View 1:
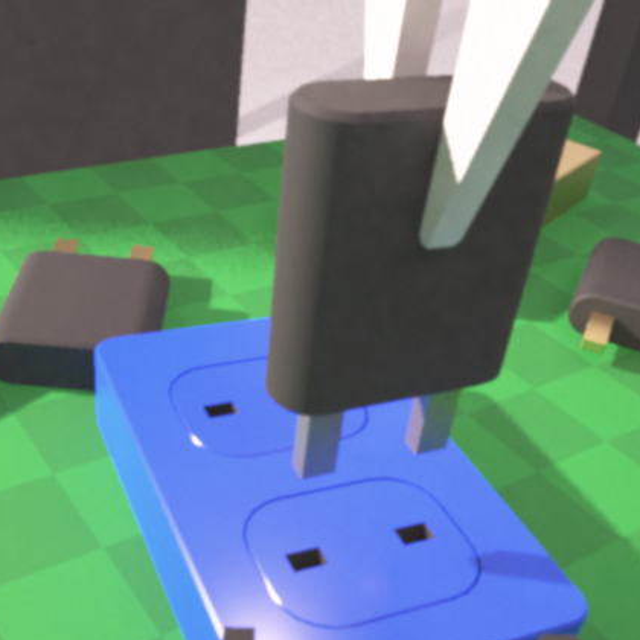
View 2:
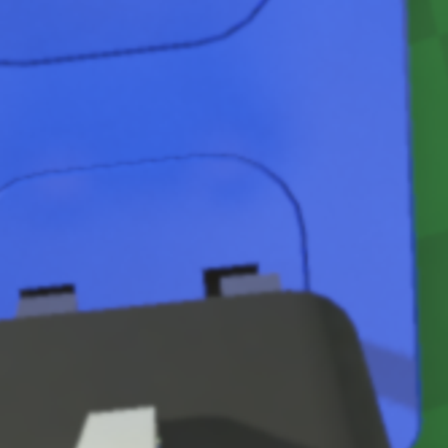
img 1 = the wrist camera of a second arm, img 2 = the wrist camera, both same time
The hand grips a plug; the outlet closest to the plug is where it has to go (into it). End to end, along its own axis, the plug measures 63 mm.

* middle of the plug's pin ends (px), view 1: (370, 459)
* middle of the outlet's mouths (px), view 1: (361, 546)
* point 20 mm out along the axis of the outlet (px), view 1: (381, 462)
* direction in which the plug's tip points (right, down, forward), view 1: [-0.08, 0.78, 0.62]
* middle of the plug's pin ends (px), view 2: (150, 301)
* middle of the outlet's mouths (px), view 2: (140, 293)
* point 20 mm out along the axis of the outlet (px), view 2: (141, 365)
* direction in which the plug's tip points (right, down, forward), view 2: [0.00, -0.44, 0.90]
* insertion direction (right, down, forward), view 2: [-0.02, -0.46, 0.89]
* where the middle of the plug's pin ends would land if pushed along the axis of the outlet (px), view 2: (148, 248)
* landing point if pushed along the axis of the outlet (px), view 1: (356, 523)

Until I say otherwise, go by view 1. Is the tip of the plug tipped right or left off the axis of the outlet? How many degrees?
1.4° right

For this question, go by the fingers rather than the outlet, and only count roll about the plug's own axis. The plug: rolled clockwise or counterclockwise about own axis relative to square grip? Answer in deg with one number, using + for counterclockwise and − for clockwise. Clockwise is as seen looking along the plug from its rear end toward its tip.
0.0

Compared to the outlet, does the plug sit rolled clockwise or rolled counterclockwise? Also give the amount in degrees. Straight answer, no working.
0.0°

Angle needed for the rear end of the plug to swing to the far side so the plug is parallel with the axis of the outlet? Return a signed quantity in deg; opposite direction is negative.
-0.3

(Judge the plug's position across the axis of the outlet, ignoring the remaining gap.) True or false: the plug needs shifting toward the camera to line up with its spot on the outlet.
True

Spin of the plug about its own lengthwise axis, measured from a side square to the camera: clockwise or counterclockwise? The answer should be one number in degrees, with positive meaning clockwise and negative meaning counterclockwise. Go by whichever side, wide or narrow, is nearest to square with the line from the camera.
-34.0

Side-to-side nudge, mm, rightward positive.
2 mm

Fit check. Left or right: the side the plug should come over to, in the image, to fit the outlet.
Right

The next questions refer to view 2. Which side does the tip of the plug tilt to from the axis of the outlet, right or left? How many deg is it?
1.0° right
